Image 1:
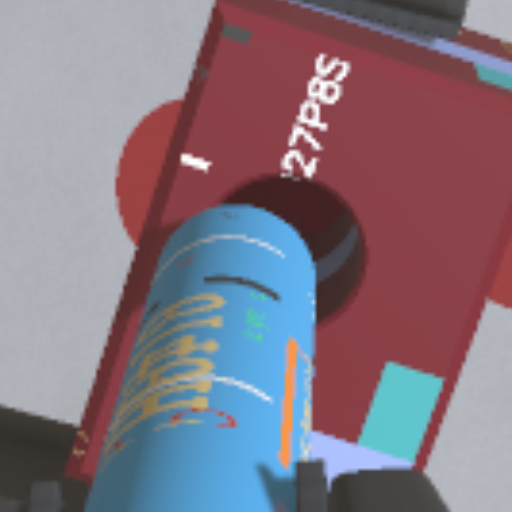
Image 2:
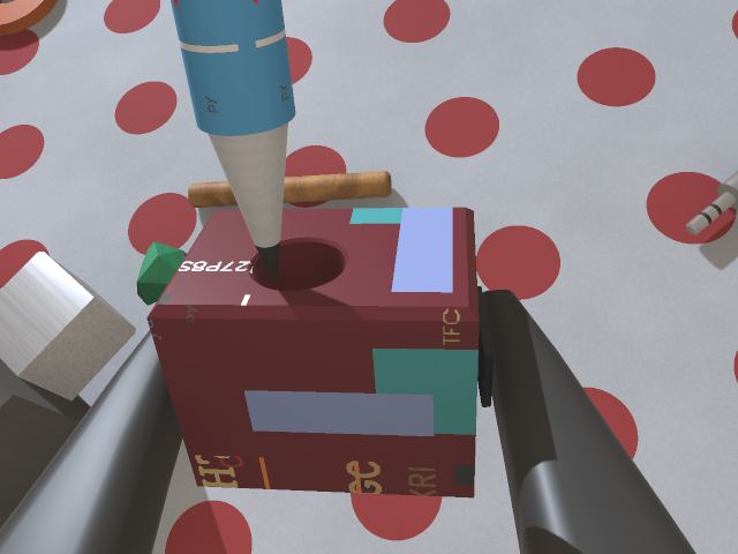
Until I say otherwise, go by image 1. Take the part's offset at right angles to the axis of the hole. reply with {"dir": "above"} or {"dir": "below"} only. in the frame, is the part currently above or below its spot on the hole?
{"dir": "above"}

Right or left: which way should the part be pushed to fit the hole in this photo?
It should be pushed to the right.

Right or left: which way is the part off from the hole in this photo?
It's off to the left.
